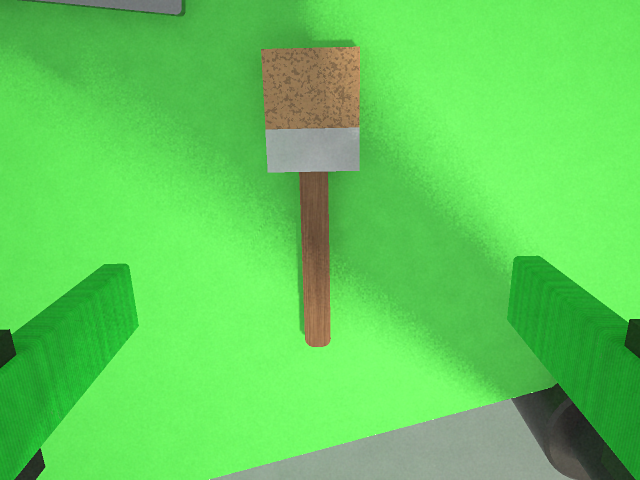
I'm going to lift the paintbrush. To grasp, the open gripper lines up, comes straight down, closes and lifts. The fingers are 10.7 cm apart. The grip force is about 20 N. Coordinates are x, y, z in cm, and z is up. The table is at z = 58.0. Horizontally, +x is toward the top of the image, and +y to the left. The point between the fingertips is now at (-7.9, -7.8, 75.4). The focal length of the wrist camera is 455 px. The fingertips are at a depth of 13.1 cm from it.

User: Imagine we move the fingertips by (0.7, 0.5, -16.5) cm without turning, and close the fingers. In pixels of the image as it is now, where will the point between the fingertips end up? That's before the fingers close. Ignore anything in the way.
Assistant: (315, 172)

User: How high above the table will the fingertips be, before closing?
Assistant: 0.9 cm

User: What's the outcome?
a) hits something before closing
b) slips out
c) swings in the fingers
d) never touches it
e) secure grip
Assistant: e
